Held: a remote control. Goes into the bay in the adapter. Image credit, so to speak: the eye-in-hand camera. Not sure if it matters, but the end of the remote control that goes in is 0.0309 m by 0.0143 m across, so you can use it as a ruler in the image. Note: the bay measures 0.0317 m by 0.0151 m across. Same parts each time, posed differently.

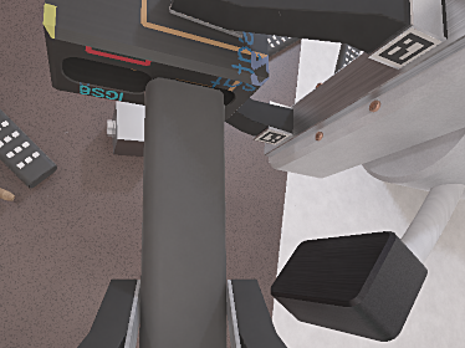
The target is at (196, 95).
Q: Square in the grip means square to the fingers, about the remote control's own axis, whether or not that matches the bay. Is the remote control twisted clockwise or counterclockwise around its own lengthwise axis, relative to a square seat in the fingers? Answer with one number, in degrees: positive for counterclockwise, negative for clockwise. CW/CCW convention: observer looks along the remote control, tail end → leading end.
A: -19.6
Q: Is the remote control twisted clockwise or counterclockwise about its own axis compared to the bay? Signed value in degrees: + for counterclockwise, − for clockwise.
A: 0.2
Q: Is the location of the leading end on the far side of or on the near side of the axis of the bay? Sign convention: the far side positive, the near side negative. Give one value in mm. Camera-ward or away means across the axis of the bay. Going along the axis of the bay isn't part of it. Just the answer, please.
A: -5
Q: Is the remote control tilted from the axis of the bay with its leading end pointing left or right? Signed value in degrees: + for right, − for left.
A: 0.0
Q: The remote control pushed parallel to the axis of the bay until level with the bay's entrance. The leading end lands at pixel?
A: (185, 88)

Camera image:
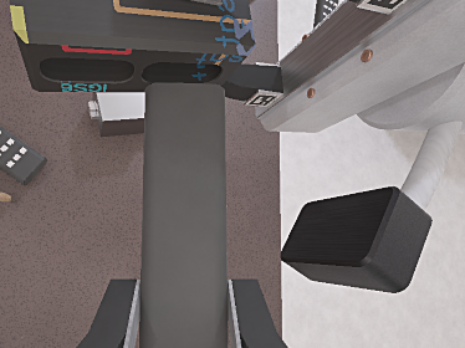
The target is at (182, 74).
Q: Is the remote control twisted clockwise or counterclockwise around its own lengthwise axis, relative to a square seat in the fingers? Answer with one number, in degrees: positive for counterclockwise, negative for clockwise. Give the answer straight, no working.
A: -1.5
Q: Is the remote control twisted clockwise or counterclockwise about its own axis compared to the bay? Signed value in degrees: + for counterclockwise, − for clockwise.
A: 17.6
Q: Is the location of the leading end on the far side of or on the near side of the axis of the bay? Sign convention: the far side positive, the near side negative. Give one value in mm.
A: 0
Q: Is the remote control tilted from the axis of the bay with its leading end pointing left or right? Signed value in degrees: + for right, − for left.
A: 8.3
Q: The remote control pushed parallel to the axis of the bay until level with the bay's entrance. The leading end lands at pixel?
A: (182, 74)

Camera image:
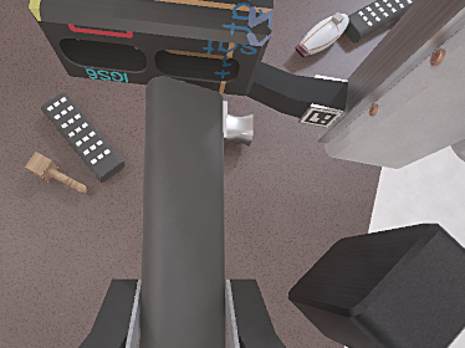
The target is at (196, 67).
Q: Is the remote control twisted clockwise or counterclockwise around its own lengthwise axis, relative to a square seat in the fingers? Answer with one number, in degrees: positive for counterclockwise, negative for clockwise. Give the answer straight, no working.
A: -26.7
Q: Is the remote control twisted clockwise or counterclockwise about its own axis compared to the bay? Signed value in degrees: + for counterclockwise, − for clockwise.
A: -25.3
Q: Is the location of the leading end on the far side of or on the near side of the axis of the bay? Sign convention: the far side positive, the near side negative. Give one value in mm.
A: 6
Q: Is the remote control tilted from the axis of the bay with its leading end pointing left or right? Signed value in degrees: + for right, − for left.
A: -5.9
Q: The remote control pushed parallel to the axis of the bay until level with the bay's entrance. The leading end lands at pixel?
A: (187, 75)

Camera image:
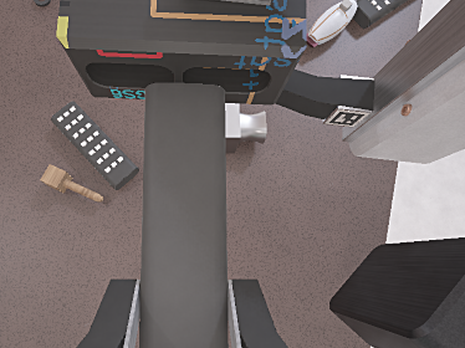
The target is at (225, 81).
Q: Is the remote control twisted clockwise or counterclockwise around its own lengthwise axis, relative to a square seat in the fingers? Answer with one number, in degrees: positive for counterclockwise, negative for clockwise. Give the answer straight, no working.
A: -3.1
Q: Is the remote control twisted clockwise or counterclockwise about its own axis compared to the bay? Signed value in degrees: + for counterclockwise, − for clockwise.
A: -3.1
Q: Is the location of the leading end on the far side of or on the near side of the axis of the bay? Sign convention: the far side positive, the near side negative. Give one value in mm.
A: 7
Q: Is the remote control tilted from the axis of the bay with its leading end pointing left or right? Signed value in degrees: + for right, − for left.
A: -2.5
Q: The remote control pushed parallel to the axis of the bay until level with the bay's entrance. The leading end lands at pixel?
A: (185, 90)

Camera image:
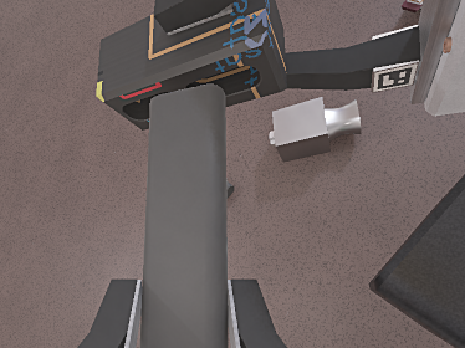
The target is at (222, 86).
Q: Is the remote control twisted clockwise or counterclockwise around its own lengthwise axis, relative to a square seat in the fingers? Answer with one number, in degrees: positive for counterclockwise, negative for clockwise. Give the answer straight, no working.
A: 20.9
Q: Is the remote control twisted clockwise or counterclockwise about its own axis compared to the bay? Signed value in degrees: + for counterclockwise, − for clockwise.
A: -7.5
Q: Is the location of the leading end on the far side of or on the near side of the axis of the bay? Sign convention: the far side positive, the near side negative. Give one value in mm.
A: -4
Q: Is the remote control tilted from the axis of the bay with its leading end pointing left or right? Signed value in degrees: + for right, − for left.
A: 0.0
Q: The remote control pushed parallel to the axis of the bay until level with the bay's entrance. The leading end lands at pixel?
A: (187, 80)

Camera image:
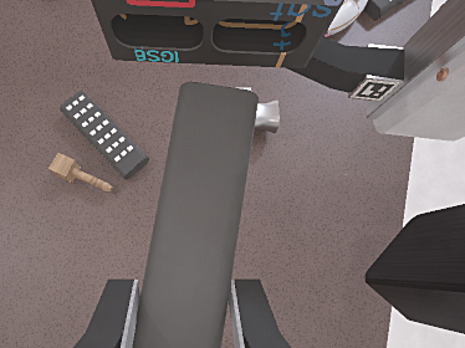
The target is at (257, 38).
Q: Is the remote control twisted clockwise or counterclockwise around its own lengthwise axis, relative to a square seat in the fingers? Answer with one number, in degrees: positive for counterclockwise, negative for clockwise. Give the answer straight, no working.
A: 1.1
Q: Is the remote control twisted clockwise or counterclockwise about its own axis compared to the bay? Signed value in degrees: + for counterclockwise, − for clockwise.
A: 1.1
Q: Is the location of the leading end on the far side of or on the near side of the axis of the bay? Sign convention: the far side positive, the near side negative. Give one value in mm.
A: 13
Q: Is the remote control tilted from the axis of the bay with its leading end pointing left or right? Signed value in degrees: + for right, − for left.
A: 6.9
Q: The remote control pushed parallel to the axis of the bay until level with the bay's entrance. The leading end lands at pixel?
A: (219, 63)

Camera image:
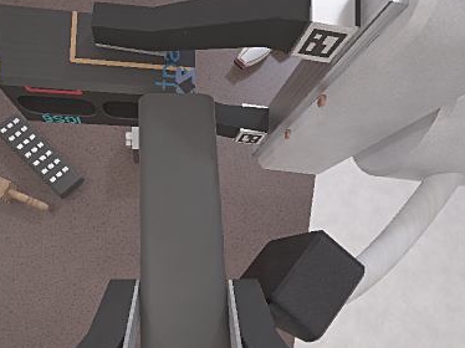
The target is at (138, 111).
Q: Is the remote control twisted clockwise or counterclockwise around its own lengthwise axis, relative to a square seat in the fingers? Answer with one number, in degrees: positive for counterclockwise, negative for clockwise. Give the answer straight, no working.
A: -3.7
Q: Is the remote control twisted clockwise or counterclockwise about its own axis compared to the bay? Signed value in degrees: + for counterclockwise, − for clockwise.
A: 3.1
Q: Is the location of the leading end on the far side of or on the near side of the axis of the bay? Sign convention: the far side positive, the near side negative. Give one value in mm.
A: -13
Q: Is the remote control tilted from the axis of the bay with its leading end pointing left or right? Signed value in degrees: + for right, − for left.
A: -2.0
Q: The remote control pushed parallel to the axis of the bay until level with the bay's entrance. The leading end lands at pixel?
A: (176, 98)

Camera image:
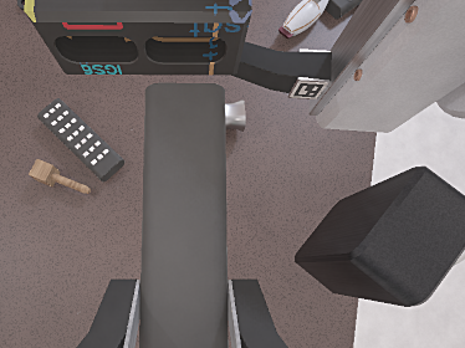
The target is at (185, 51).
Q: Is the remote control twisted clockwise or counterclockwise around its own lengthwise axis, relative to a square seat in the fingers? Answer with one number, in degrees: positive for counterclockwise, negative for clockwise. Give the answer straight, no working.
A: 0.0
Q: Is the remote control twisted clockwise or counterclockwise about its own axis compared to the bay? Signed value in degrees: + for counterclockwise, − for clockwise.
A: 0.0
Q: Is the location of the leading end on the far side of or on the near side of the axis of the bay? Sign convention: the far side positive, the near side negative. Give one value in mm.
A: 0
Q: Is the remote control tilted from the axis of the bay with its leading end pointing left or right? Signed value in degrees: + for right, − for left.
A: 0.0
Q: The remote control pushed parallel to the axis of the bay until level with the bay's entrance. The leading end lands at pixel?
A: (185, 51)
